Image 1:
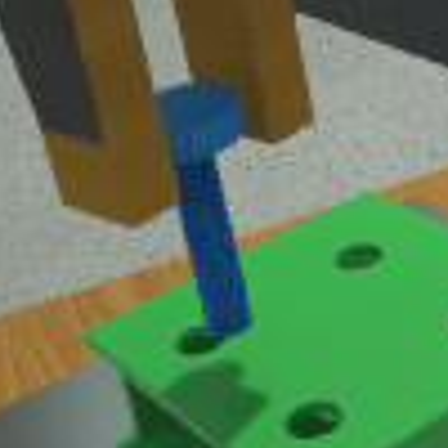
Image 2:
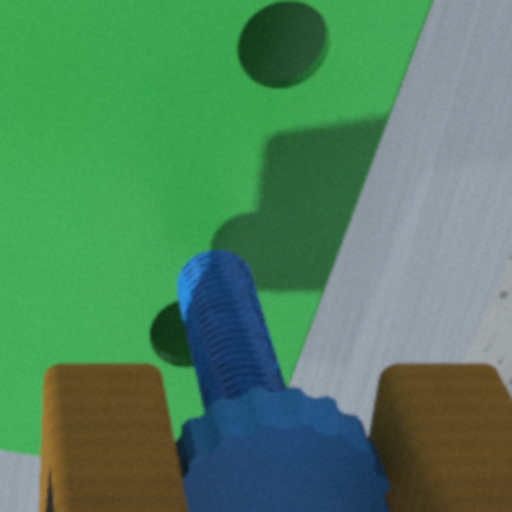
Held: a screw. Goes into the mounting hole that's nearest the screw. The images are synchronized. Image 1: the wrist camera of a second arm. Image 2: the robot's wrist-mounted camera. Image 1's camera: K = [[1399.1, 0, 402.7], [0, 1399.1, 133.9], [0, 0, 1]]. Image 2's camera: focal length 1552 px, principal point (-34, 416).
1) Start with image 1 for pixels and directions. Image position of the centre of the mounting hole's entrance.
(200, 339)
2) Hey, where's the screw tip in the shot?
(230, 325)
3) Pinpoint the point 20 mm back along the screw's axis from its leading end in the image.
(205, 220)
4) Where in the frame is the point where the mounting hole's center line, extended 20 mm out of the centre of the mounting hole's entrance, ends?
(175, 240)
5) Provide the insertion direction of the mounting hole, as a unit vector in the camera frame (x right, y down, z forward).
[0.15, 0.89, 0.42]
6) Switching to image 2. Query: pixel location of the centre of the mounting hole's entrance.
(190, 333)
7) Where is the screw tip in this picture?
(213, 280)
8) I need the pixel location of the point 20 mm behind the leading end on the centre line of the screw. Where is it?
(241, 385)
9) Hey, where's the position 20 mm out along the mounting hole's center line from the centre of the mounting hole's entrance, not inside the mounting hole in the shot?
(213, 435)
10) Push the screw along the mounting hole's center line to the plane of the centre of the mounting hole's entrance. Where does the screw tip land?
(205, 250)
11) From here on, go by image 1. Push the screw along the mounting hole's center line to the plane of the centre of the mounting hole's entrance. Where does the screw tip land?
(238, 359)
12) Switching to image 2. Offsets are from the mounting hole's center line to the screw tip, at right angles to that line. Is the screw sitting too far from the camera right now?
No
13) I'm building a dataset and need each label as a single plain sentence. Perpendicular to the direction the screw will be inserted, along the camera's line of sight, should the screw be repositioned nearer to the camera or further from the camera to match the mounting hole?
It should be repositioned further from the camera.
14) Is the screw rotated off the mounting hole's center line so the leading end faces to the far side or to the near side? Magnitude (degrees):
0°
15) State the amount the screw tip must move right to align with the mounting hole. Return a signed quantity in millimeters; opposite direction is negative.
-3.8
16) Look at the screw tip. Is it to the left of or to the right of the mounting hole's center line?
Right
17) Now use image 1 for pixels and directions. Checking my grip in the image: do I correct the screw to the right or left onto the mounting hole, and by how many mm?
Left, 5.4 mm
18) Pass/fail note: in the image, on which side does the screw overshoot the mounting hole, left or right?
Right
